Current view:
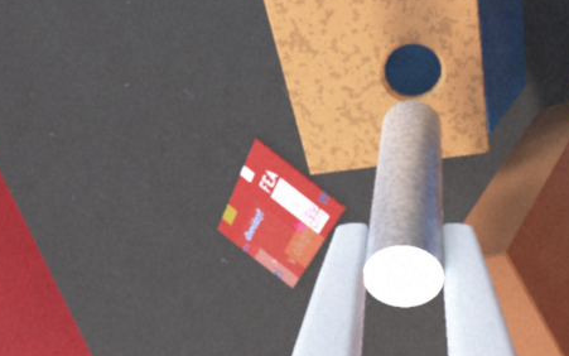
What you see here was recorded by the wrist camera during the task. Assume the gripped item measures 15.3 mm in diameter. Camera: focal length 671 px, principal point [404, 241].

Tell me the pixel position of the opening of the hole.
[413, 73]
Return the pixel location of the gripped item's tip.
[412, 127]
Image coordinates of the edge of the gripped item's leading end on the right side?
[441, 127]
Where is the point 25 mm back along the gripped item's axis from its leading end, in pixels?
[408, 181]
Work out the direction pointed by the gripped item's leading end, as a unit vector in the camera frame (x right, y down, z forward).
[0.04, -0.63, 0.78]
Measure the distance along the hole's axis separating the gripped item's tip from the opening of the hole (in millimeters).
16.3 mm
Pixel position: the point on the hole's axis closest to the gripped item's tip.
[413, 99]
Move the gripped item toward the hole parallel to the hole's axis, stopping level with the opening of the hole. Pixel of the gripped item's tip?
[411, 99]
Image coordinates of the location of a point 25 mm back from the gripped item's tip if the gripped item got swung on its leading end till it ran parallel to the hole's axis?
[413, 178]
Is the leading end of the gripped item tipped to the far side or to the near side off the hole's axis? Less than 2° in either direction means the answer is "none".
none
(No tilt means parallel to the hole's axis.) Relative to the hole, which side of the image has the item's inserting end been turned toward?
Right
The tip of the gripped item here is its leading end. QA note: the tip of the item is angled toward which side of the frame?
Right
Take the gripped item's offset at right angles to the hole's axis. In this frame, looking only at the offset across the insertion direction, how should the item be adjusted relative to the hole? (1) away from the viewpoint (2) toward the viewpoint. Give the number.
2
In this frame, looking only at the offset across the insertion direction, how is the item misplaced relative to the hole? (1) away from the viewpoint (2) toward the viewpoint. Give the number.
1
